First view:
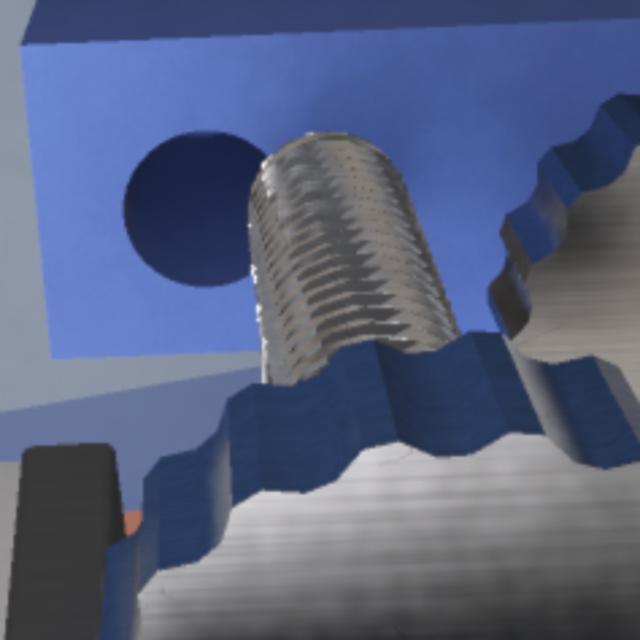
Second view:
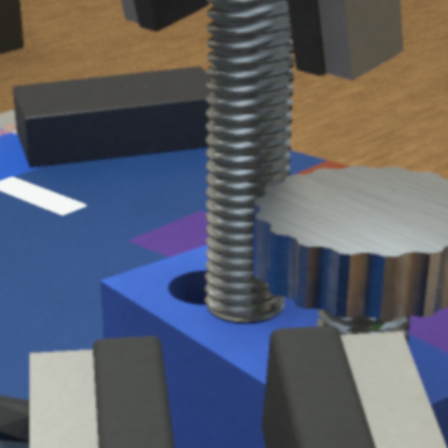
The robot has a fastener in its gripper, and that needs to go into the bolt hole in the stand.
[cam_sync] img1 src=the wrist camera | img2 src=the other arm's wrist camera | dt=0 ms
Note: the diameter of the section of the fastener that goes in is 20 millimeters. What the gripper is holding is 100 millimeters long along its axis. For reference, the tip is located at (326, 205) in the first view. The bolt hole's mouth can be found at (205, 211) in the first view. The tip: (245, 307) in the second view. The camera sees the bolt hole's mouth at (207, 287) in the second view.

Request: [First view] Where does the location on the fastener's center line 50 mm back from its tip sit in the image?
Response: (370, 393)

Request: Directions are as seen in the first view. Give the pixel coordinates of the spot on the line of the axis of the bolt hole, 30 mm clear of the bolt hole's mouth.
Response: (209, 313)

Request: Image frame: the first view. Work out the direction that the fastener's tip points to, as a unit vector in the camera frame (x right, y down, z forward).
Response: [0.00, -0.50, 0.87]

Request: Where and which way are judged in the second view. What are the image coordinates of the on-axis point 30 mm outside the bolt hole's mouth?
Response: (207, 178)

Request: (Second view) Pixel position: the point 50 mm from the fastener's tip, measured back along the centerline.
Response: (249, 112)

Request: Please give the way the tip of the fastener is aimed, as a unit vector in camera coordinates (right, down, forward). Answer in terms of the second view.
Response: [0.06, 0.87, 0.49]

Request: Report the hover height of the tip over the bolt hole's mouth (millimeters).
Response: 0 mm

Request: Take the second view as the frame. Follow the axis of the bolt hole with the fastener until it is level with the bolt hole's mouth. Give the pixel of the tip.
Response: (245, 307)

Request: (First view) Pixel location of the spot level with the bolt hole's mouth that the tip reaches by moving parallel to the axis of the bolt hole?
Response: (326, 204)

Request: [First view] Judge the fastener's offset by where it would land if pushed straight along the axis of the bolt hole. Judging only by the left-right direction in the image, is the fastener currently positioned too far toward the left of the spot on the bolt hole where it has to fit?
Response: No

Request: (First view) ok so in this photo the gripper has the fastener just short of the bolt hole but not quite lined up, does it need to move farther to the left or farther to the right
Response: farther to the left

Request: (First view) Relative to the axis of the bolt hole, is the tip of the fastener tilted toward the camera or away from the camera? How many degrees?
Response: away, 0.2 degrees

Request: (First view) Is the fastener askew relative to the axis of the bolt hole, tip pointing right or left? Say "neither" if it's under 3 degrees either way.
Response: neither
